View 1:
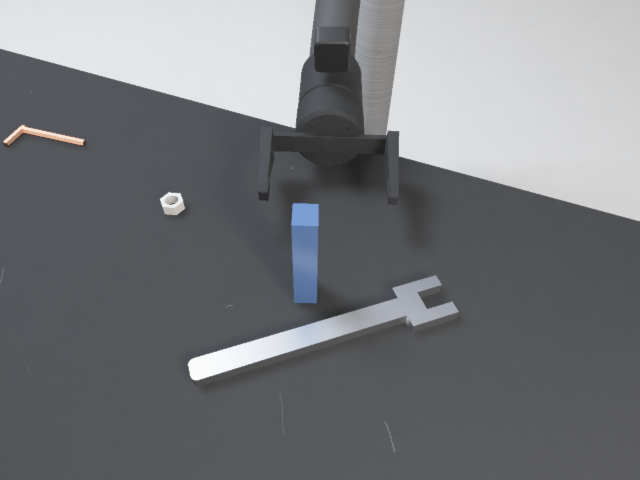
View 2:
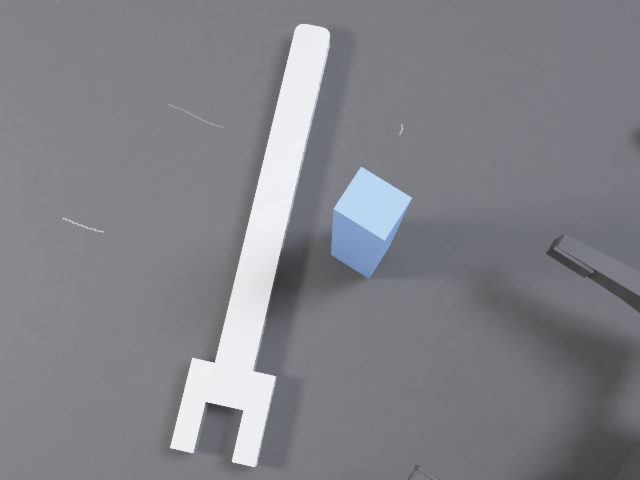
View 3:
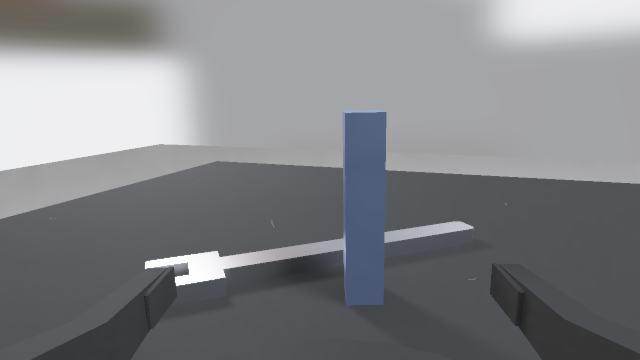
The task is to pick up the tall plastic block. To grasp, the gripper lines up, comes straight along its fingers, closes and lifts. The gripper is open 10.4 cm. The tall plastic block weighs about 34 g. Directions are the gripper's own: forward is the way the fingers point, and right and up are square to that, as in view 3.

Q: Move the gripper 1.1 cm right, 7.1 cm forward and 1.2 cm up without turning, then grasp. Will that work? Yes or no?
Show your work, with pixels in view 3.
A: Open fingertips: [249, 193] and [458, 190]
Their height above the table: 5.5 cm
Way in: clear.
The fingers overlap it by 1.3 cm from their tips.
Width at the pads: 1.9 cm
Once gripped, the pads press on it head-on.
Weight: about 34 g
Center of mass: [362, 207]
The pads can hold that.
Answer: Yes
